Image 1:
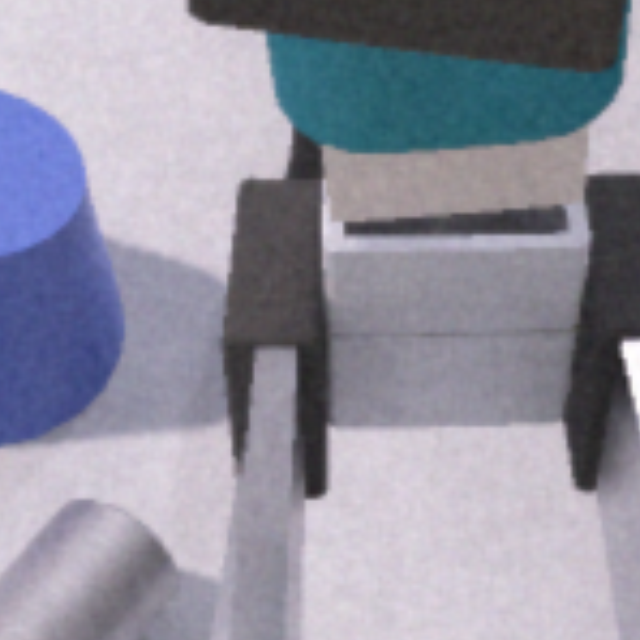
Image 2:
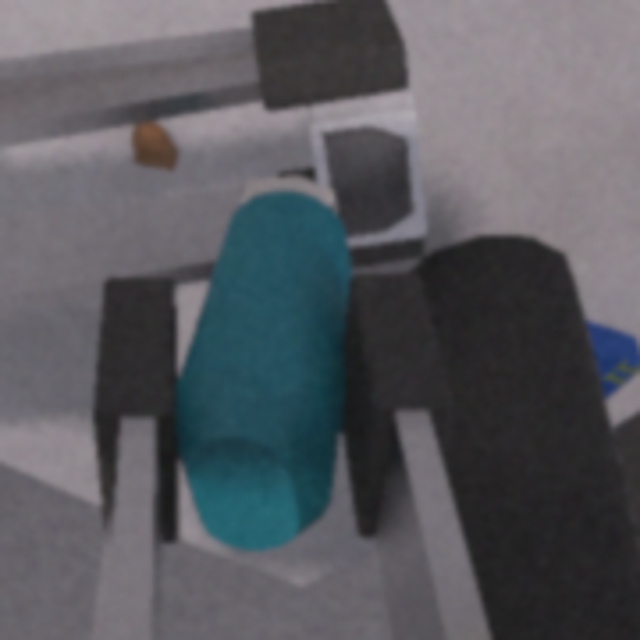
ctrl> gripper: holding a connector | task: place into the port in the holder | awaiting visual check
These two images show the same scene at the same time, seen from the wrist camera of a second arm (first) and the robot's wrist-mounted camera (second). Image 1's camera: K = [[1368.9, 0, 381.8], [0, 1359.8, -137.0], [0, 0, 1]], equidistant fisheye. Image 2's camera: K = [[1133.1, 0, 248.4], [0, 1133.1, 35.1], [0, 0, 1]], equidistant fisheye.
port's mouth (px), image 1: (452, 188)
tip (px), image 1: (451, 157)
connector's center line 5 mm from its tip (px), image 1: (450, 110)
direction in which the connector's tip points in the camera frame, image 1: [0.05, 0.80, 0.59]
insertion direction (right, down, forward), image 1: [-0.01, 0.88, 0.47]
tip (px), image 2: (299, 233)
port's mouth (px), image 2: (370, 181)
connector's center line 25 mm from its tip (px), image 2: (276, 345)
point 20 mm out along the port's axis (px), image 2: (384, 262)
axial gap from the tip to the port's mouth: 12.4 mm
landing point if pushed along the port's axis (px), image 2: (296, 184)
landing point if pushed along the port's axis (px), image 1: (445, 276)
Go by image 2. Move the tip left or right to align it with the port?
right
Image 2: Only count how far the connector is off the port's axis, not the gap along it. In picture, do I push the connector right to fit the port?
Yes
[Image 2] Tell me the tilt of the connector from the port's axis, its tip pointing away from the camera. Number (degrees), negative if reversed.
3.6
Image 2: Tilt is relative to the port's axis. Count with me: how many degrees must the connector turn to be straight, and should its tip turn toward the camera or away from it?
3.6 degrees, toward the camera.
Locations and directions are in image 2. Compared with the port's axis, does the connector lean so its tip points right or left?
right
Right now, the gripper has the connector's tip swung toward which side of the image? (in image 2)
Right
